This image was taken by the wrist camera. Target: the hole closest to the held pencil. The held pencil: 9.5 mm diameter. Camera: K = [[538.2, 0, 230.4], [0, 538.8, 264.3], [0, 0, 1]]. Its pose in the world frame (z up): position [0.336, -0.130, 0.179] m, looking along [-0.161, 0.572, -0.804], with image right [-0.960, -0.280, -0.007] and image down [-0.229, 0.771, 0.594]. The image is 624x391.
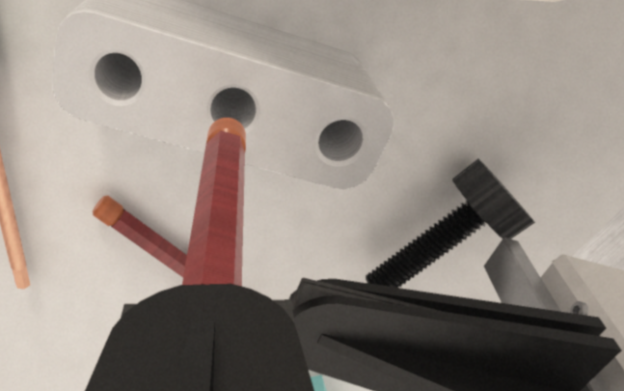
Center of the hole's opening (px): [233, 111]
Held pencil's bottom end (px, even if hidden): [226, 134]
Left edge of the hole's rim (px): [210, 111]
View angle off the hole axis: 21 degrees
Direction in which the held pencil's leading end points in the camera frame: [0.03, -0.58, 0.81]
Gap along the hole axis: 10 mm
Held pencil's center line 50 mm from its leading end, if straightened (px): [223, 250]
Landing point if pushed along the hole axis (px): [227, 118]
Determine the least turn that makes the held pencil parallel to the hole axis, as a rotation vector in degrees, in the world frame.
[0, -2, 0]
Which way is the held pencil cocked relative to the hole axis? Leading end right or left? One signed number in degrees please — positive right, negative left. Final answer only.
1
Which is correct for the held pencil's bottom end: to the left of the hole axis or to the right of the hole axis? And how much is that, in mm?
Left, 1 mm
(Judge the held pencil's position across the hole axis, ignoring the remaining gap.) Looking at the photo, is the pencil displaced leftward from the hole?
Yes
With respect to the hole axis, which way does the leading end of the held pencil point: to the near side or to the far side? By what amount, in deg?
Far side, 1 degree
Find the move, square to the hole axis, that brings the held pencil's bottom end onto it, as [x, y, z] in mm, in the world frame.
[-0.9, -2.3, 0.0]
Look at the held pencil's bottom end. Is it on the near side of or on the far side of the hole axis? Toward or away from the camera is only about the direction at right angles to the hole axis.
Far side
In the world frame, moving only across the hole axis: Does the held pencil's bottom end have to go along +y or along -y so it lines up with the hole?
-y
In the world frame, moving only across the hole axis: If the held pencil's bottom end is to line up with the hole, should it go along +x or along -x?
-x
